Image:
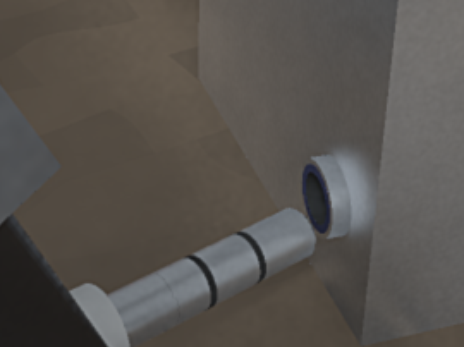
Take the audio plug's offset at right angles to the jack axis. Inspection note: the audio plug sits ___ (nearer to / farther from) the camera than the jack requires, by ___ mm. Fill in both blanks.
Nearer to, 2.0 mm
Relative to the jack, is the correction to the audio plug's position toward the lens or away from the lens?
Away from the lens
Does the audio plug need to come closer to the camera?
No.
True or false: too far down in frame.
True
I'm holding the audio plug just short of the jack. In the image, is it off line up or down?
down
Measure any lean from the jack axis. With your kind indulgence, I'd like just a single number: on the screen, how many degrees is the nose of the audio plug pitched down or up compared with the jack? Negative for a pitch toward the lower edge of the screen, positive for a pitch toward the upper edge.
+12°
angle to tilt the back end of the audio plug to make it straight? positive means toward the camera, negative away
-18°
